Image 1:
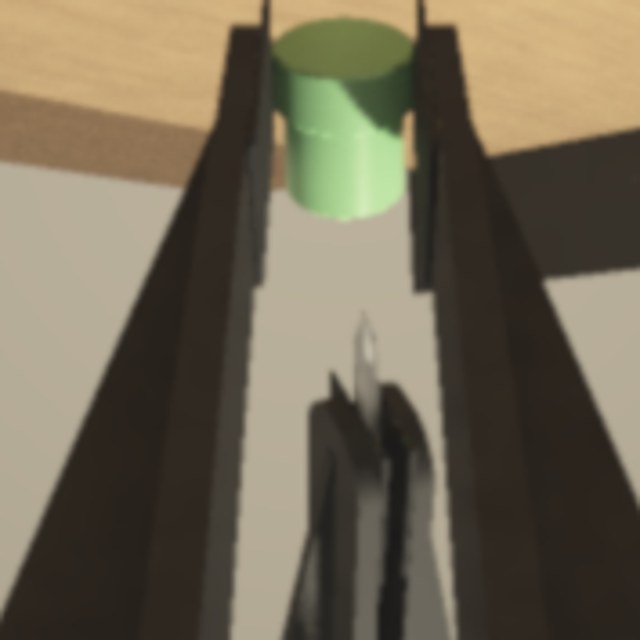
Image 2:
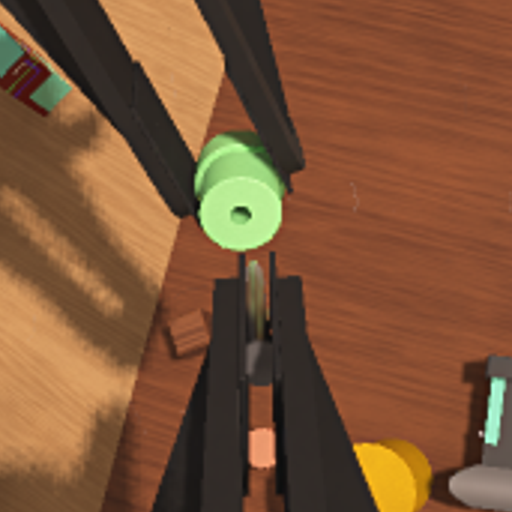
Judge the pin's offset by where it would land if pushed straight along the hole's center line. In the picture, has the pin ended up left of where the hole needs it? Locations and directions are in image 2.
No

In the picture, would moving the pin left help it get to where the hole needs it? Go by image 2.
Yes

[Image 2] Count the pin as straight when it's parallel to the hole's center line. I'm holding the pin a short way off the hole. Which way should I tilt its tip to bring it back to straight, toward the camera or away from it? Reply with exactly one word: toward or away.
toward

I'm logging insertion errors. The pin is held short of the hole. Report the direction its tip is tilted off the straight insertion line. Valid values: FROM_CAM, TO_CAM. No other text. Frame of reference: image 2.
FROM_CAM

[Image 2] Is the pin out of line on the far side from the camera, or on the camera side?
On the camera side, 1.7 mm.

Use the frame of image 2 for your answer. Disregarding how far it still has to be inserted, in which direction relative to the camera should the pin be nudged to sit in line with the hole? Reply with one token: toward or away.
away
